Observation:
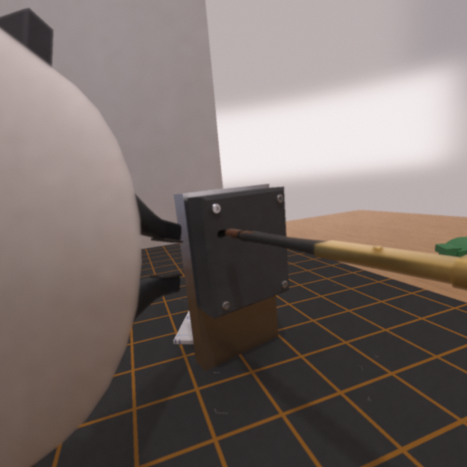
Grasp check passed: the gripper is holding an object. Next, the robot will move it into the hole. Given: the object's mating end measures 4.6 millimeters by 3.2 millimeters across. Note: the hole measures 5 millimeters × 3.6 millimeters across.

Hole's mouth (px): (222, 233)
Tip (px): (229, 232)
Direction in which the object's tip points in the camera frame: [-0.52, -0.13, 0.85]
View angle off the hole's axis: 33°
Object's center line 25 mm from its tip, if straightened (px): (270, 239)
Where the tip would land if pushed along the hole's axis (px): (221, 231)
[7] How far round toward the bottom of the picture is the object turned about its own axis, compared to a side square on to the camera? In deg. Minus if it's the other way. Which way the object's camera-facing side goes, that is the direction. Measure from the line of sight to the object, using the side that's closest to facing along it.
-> 16
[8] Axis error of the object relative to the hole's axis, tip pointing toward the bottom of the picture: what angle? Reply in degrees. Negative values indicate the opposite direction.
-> 0
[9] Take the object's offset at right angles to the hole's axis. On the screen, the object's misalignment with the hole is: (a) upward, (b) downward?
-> (a) upward
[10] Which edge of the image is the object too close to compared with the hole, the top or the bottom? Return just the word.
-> top
